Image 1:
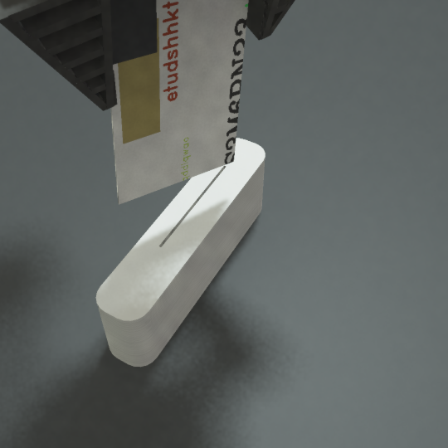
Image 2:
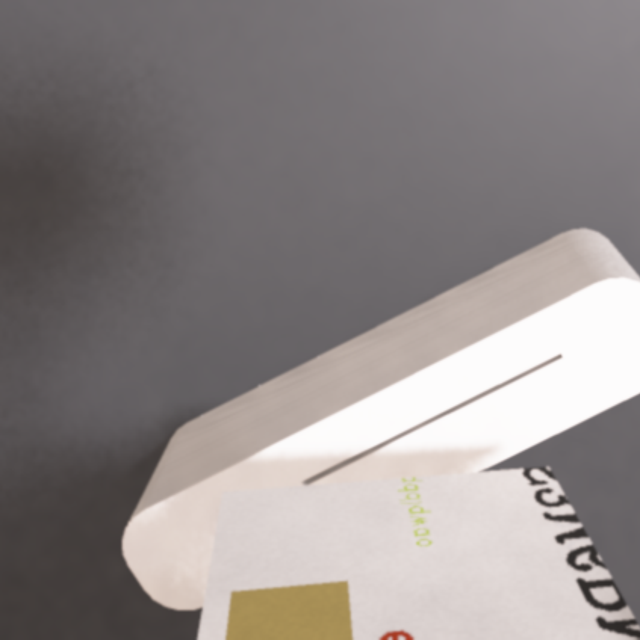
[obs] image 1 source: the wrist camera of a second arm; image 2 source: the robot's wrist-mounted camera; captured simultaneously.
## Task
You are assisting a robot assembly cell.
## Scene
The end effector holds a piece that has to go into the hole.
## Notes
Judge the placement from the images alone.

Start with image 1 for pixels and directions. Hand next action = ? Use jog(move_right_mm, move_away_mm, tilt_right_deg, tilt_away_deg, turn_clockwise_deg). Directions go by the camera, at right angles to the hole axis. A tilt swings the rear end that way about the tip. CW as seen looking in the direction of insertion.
jog(6.1, 4.7, -4, -5, -27)
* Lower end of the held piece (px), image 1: (178, 182)
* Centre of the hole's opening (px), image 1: (194, 204)
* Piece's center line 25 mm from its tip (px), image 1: (178, 131)
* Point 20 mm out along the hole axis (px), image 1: (192, 171)
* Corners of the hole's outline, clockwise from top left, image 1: (222, 167), (225, 167), (162, 245), (160, 244)
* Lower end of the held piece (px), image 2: (389, 480)
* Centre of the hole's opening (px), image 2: (431, 420)
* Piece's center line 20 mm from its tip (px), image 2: (402, 545)
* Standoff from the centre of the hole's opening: 19.2 mm
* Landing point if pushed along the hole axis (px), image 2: (390, 427)
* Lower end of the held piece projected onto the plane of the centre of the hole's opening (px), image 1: (180, 213)
